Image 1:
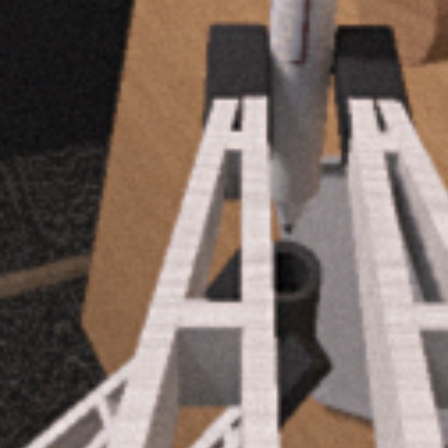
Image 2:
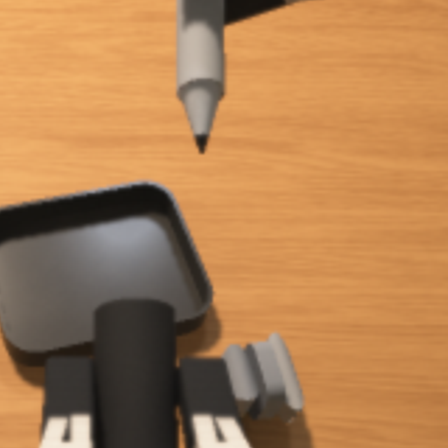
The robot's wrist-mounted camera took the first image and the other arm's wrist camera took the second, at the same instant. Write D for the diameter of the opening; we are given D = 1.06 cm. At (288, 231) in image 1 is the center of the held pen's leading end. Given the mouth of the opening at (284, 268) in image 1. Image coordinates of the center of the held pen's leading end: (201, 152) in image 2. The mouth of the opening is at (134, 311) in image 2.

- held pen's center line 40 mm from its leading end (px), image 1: (300, 56)
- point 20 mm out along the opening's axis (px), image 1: (288, 202)
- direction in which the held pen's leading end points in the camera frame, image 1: [-0.01, 0.78, 0.63]
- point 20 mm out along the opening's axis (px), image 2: (132, 214)
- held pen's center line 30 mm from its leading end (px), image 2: (199, 15)
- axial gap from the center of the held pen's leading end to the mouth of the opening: 29.1 mm
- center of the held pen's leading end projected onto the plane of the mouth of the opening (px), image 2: (207, 297)
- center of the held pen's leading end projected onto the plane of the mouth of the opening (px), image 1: (281, 331)
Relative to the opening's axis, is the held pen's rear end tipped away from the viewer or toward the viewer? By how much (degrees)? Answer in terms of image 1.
toward, 1 degree
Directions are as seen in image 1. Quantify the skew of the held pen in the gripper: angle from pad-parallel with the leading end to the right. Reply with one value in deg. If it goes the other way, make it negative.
0
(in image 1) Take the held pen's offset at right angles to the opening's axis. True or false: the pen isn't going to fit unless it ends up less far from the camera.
False
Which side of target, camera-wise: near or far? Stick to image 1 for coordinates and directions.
Near.
